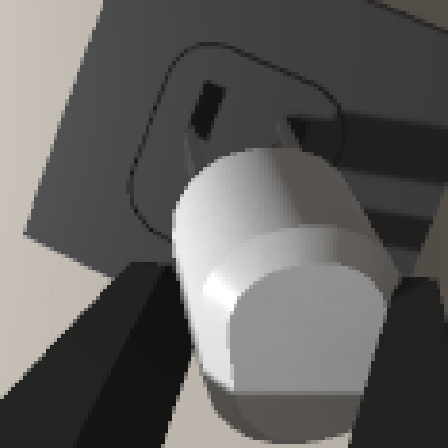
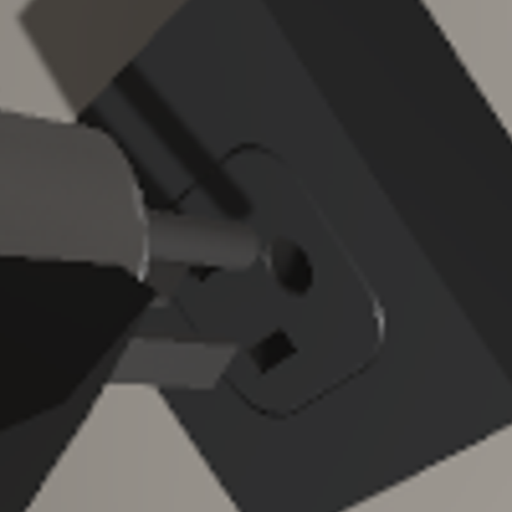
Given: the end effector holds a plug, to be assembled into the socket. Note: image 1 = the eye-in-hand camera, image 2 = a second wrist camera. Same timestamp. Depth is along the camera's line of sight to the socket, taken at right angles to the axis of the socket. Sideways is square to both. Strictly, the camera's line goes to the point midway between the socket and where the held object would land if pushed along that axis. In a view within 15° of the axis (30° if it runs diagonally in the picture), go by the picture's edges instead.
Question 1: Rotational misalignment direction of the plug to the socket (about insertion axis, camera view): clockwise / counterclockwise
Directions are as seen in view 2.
counterclockwise

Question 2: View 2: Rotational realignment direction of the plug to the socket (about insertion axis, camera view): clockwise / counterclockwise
clockwise

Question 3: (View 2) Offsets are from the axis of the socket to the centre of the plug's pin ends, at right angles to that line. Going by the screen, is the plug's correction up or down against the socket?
The correction is down on the screen.

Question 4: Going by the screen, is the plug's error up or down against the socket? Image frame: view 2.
The error is up on the screen.

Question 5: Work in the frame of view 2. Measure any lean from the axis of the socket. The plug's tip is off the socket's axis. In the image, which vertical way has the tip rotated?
Down
